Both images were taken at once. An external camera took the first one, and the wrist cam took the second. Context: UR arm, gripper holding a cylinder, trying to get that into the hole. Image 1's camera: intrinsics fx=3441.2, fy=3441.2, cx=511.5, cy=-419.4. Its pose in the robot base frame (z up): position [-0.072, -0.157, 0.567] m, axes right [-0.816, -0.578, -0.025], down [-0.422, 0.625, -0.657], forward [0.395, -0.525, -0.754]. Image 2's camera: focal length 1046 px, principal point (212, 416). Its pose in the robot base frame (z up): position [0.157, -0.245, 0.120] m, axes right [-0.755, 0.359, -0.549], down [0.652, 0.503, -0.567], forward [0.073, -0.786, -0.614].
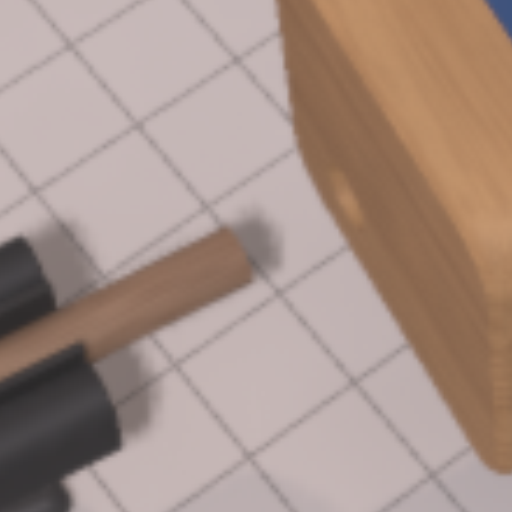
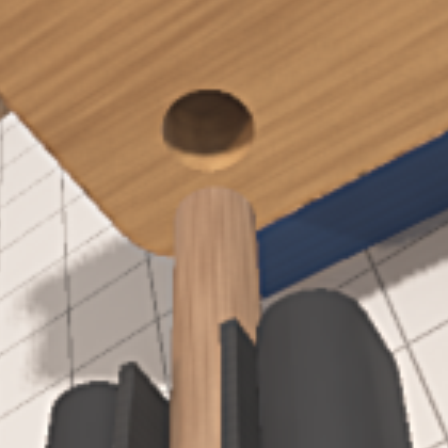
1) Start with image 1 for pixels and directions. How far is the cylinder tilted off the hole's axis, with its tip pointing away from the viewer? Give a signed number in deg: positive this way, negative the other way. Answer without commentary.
-0.4
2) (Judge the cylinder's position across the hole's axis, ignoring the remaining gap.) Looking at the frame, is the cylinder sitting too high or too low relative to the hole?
Too low
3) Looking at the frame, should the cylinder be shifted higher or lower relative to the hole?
Higher
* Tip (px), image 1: (239, 253)
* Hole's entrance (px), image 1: (345, 195)
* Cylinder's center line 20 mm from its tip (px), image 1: (134, 306)
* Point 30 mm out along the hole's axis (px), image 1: (189, 273)
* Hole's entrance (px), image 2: (208, 131)
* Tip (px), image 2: (215, 220)
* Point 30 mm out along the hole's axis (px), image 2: (208, 260)
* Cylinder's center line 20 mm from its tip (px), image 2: (216, 322)
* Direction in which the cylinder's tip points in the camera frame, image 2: [-0.01, -0.74, 0.68]
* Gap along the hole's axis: 21 mm
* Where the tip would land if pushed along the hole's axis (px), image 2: (214, 135)
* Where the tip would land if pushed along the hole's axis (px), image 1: (346, 200)
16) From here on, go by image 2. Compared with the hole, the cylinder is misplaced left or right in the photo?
Right
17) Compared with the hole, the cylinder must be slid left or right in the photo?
Left
